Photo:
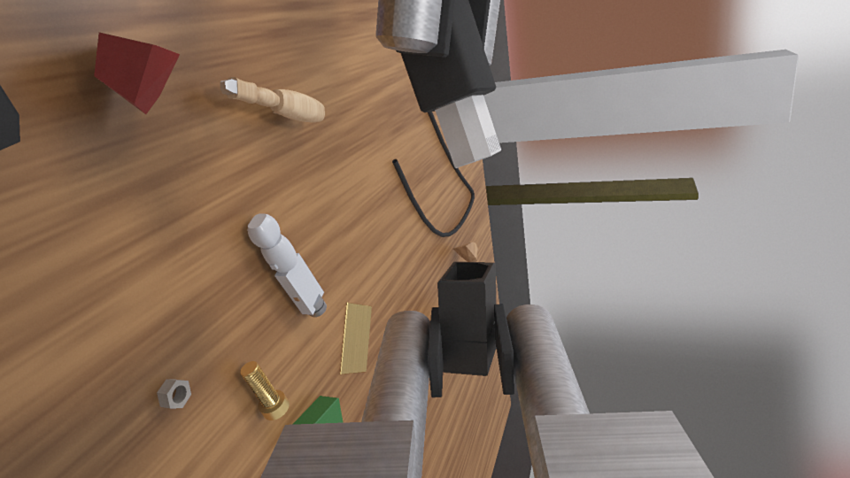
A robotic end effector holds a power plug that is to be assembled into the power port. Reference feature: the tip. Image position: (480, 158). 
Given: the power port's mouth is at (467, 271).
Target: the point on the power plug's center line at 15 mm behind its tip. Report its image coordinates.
(459, 95)
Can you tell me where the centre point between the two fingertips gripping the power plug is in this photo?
(441, 60)
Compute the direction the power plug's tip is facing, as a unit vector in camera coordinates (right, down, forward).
[0.34, 0.93, 0.16]
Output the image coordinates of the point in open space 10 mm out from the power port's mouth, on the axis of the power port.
(466, 231)
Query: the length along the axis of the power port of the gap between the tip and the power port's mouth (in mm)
27.4
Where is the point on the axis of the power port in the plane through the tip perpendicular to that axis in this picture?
(463, 159)
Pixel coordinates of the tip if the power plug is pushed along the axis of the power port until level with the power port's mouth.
(483, 271)
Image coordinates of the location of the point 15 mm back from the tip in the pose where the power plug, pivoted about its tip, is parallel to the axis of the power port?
(478, 91)
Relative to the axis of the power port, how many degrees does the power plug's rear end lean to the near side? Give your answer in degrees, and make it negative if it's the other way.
-3
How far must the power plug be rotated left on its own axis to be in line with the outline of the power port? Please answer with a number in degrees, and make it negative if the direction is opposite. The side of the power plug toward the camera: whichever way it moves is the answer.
-6
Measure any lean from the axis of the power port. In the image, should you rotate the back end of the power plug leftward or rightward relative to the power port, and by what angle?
Rightward, 17°
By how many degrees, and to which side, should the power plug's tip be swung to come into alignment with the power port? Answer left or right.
17 degrees, left
